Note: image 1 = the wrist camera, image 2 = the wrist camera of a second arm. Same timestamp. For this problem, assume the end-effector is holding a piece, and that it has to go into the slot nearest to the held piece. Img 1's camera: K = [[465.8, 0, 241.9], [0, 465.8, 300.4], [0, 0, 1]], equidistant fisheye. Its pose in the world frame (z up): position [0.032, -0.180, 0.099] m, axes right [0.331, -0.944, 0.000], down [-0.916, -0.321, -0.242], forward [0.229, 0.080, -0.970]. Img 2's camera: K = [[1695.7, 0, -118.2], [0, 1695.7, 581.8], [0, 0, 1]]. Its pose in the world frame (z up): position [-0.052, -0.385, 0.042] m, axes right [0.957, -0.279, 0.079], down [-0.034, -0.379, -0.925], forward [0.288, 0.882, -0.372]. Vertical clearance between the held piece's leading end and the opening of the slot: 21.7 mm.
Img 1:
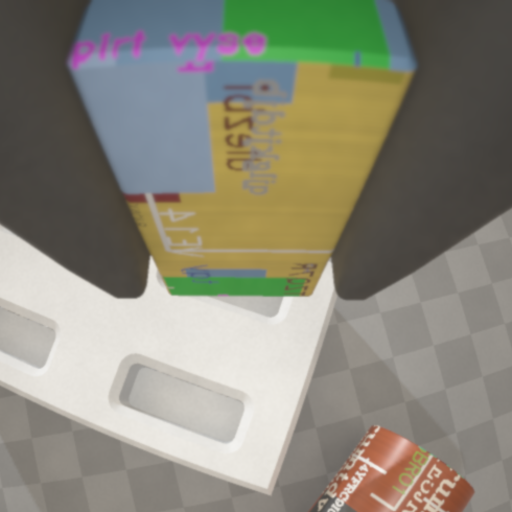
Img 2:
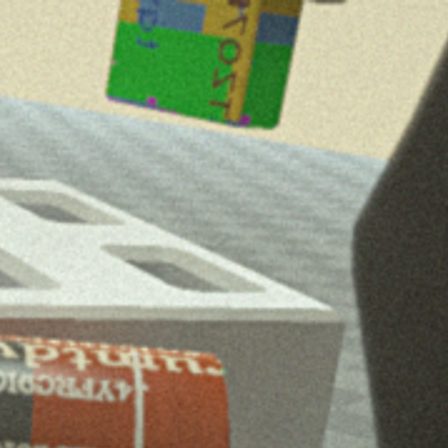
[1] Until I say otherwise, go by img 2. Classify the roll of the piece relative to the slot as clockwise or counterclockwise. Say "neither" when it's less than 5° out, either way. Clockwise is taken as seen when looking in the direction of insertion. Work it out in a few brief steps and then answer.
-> Across its lower end, its midline runs from (126, 101) to (255, 129)
Matched to the slot, that would run from (150, 104) to (230, 126)
So it's rolled about 19° counterclockwise
So: counterclockwise
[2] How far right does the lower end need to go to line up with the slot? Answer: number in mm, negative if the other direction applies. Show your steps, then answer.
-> Lower end at (188, 114), slot at (179, 267)
Gap along the axis ≈ 21.7 mm
Pushed straight in, it lands at (165, 275)
Its miss has a component of 12.6 px left
Scale that way ≈ 7.17 px/mm
Offset = 12.6 / 7.17 = 1.8 mm
So: 1.8
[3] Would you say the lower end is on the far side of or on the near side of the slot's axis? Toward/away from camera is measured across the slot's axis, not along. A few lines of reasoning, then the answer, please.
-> Img 2: lower end at (188, 114), slot at (179, 267)
Img 1: lower end at (240, 274), slot at (226, 277)
Let g be the gap along the axis, d the offset away from img 2's camera, and s the offset to the right in img 2
s ≈ -1.8 mm
In img 2 it looks 20.1 mm out along the axis: 0.98 g + 0.18 d = 20.1
In img 1 it looks 0.2 mm out along the axis: 0.29 g + 0.76 d + 0.58 s = 0.2
Solving: g = 21.7 mm, d = -6.7 mm
So: near side
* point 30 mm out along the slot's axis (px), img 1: (220, 225)
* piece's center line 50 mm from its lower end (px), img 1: (242, 71)
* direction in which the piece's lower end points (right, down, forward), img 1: [-0.01, 0.29, 0.96]
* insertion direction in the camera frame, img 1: [0.00, 0.24, 0.97]
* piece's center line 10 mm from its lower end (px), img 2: (202, 37)
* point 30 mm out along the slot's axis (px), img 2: (211, 48)
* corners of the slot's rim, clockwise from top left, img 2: (107, 246), (170, 248), (257, 290), (189, 288)
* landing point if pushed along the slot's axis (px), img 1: (240, 303)
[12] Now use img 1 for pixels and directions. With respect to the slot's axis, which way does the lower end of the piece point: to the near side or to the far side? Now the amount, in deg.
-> near side, 3°
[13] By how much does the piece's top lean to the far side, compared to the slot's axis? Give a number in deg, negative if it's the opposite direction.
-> 3
